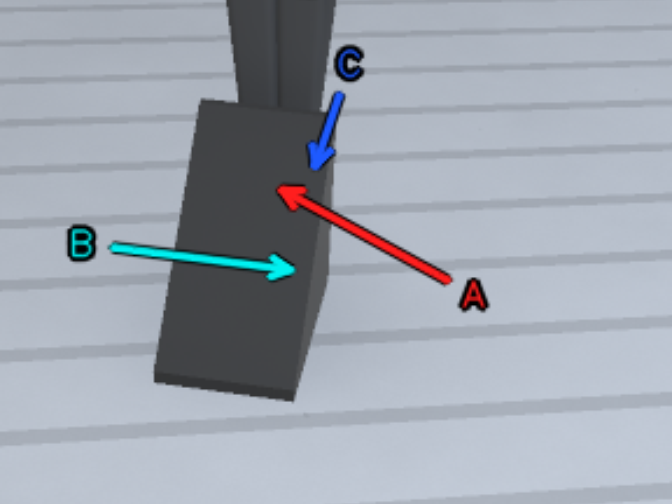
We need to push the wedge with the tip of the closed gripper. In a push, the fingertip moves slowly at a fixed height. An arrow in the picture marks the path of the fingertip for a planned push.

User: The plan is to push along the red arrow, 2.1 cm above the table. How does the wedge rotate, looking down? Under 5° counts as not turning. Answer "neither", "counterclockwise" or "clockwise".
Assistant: counterclockwise
